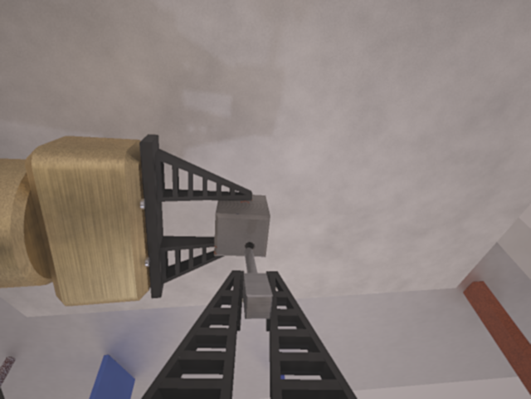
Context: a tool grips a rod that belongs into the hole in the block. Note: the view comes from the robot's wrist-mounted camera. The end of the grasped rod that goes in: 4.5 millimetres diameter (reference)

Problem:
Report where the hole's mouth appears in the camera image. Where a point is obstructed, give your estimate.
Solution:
(249, 246)
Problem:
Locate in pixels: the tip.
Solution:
(248, 251)
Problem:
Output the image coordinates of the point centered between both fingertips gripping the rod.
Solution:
(254, 273)
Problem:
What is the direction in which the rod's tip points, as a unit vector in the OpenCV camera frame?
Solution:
[-0.13, -0.18, 0.98]
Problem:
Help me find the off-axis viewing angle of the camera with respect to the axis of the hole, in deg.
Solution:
32
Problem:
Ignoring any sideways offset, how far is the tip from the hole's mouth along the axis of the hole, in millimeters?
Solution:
7 mm
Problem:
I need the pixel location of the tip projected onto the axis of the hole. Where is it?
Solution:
(249, 253)
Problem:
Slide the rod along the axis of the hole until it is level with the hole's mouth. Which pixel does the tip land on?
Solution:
(248, 244)
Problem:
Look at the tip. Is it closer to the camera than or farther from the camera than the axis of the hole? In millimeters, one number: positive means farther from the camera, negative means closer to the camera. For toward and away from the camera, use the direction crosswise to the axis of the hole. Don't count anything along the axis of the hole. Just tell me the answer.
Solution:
-1
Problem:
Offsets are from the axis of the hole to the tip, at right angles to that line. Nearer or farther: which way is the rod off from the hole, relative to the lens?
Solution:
Nearer
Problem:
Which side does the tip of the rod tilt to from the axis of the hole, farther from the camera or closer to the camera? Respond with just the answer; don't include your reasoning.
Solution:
farther
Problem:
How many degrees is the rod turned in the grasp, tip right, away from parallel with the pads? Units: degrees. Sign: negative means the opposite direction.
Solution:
-6
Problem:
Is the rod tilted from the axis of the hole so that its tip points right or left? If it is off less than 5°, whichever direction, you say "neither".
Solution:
neither
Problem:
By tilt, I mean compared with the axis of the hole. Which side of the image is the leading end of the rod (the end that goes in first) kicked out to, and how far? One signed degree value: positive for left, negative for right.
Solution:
3°
